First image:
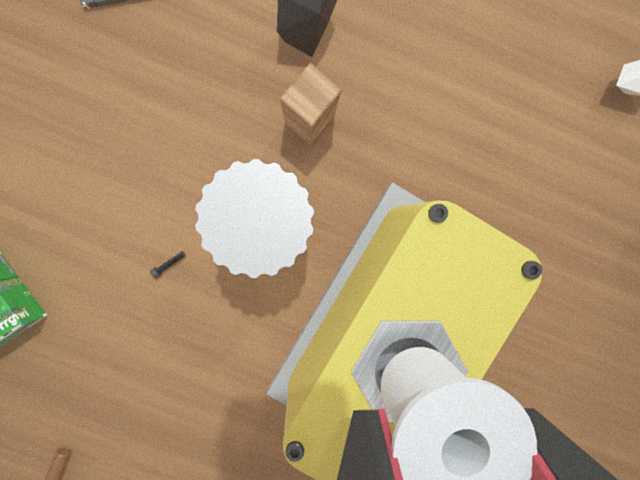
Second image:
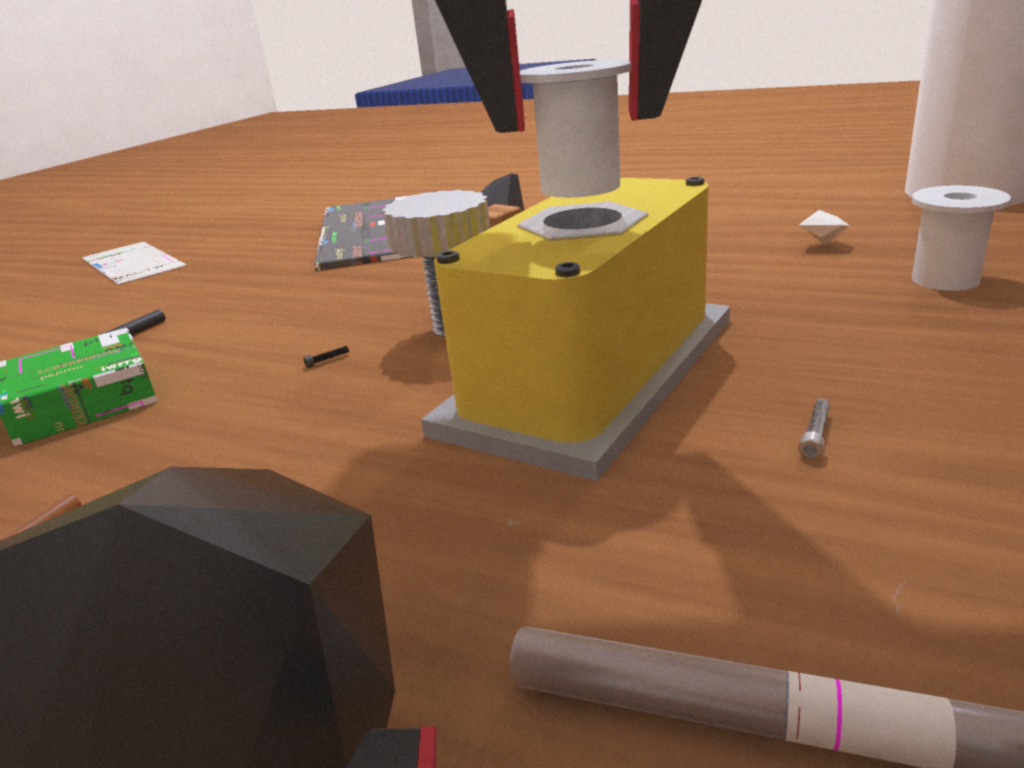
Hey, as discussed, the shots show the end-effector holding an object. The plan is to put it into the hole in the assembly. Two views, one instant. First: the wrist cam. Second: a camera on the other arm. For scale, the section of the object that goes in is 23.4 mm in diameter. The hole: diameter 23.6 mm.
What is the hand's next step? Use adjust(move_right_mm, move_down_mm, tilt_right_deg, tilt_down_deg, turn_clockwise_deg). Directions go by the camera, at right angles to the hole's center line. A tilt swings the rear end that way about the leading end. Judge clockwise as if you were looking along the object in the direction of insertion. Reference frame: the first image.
adjust(0.0, 0.0, 0, 0, 0)
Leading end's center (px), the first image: [418, 384]
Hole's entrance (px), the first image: [410, 372]
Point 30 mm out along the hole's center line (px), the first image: [444, 423]
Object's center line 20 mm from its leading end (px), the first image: [443, 420]
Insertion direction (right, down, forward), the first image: [-0.04, -0.06, 1.00]
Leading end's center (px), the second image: [580, 187]
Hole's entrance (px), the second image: [582, 218]
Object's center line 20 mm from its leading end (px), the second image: [576, 116]
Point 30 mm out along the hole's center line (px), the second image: [576, 112]
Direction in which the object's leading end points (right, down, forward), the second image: [0.10, 0.89, 0.46]
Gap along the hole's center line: 9 mm
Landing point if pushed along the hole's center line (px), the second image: [582, 217]
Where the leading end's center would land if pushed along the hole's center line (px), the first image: [410, 372]
